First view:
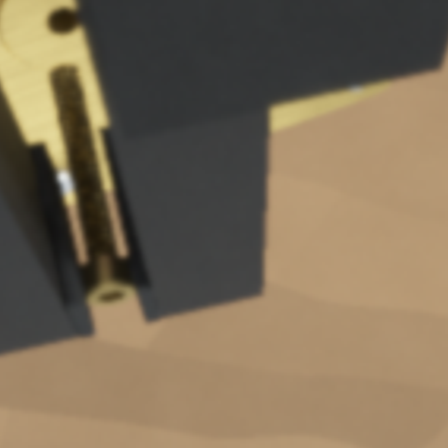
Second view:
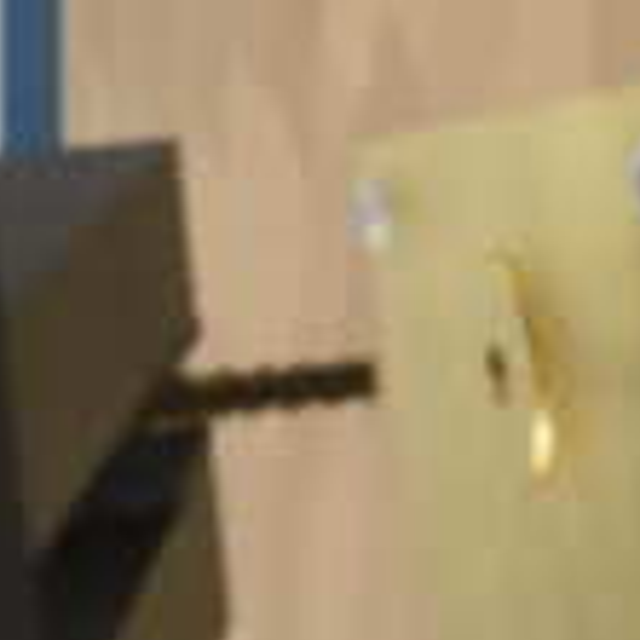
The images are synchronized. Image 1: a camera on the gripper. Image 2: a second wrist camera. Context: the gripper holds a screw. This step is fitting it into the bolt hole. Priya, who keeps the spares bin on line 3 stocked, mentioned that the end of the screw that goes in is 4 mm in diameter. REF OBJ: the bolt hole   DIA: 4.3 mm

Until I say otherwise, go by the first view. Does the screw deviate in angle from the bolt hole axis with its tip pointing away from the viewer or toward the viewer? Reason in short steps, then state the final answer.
If it were straight, the screw would be seen about 43° from end-on
It's seen about 59° from end-on
Its tail end leans 59 - 43 = 16° away from the viewer, so its tip points toward the viewer
Answer: Toward
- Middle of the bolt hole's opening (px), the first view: (63, 21)
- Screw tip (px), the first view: (64, 71)
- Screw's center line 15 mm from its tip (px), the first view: (88, 188)
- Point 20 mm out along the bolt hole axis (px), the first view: (88, 143)
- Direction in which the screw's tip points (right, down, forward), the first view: [-0.22, -0.95, 0.22]
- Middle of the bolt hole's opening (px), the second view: (498, 372)
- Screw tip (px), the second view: (381, 378)
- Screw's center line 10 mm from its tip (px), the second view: (229, 394)
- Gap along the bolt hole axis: 8.2 mm
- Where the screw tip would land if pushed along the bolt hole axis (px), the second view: (496, 356)
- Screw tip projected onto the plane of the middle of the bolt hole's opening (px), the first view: (54, 23)

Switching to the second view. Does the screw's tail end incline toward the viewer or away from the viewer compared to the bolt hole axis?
Away
